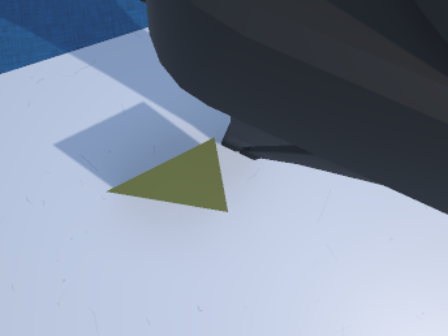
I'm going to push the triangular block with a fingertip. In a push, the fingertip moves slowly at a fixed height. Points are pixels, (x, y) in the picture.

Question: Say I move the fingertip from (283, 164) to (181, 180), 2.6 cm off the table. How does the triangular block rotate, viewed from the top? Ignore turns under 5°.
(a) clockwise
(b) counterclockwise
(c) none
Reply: c
